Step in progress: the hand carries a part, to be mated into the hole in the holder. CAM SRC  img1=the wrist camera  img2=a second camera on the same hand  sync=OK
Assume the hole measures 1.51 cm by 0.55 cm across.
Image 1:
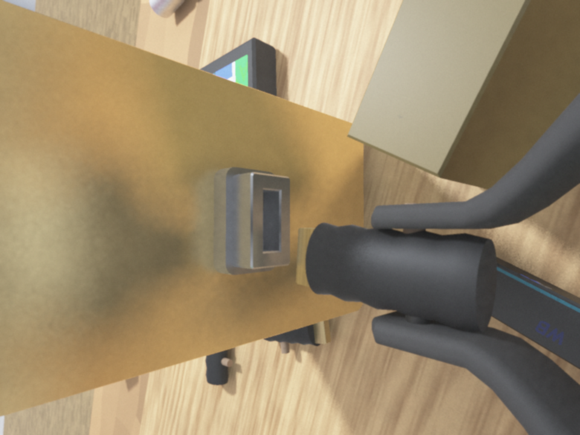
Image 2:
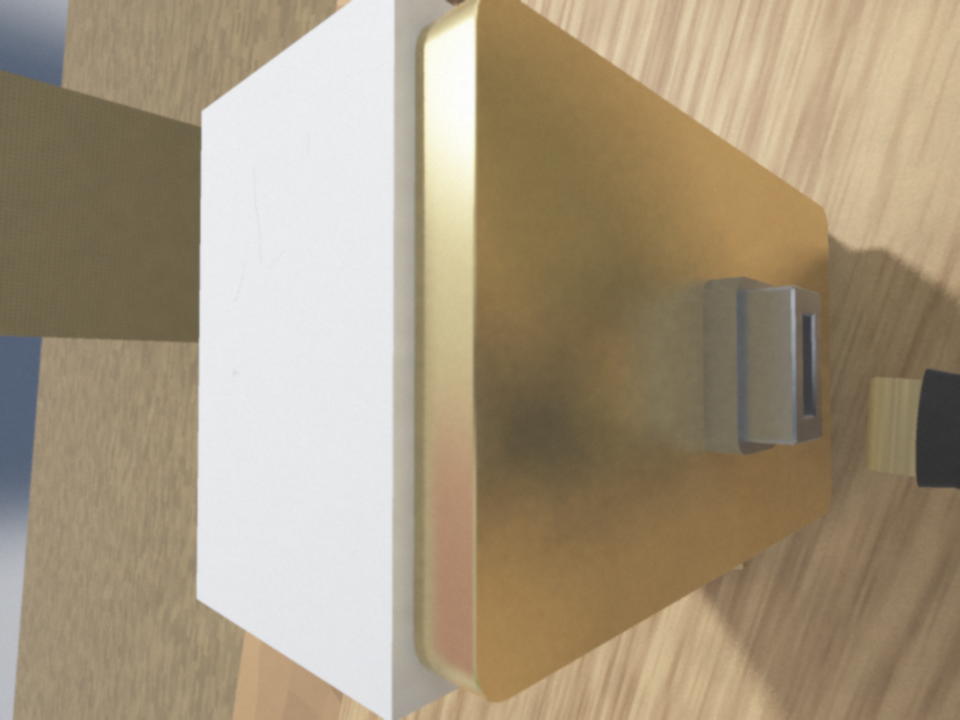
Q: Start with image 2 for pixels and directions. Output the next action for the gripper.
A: Tilt the part's tail end 4° toward the top of the picture, pivoting on its tip. Shift the part 8.2 mm toward the top of the picture and 3.3 mm nearer to the camera. Then push it straight in.

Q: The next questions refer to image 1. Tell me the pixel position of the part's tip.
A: (302, 255)

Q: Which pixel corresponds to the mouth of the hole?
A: (272, 220)

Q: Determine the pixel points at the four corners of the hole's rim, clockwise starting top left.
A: (264, 189), (280, 191), (280, 250), (264, 251)

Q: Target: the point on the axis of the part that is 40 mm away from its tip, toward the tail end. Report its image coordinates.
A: (481, 284)

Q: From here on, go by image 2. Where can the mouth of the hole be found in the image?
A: (809, 365)

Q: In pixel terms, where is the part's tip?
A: (870, 422)

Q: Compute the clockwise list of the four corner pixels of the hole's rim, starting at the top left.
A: (803, 313), (814, 316), (815, 414), (804, 416)

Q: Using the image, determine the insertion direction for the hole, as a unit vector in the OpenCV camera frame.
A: [-0.72, 0.02, 0.69]

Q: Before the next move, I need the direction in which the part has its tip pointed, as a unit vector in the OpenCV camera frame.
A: [-0.72, -0.05, 0.69]

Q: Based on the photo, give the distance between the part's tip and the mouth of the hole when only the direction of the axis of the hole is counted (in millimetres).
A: 7.2 mm

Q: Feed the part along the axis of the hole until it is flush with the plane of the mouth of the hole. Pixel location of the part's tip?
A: (815, 419)

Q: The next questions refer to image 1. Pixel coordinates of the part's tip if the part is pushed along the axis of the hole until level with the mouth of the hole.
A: (280, 253)

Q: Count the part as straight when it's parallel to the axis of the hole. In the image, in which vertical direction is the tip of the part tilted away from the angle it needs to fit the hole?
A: Up

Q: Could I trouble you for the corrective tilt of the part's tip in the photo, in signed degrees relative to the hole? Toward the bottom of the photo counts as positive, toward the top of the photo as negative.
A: +4°
